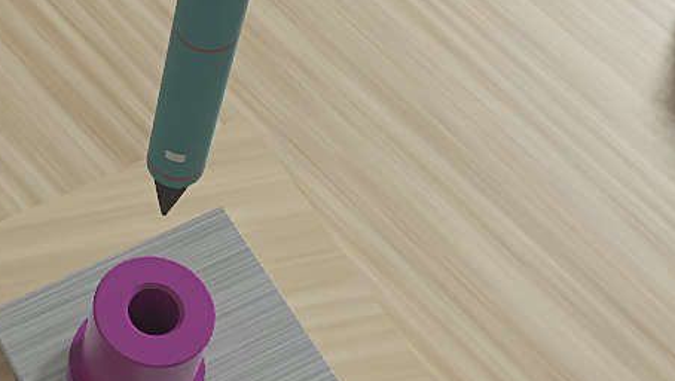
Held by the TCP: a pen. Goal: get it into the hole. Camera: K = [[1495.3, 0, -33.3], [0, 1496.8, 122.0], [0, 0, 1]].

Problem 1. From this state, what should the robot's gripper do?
Shift the pen 3.1 mm right. Then guide it straight in.
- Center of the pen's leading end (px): (164,213)
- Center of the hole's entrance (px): (154,310)
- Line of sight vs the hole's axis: 26°
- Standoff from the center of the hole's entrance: 31.4 mm
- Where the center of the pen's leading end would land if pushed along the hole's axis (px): (137,302)
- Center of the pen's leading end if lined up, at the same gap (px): (182,221)
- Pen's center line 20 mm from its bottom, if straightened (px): (184,145)
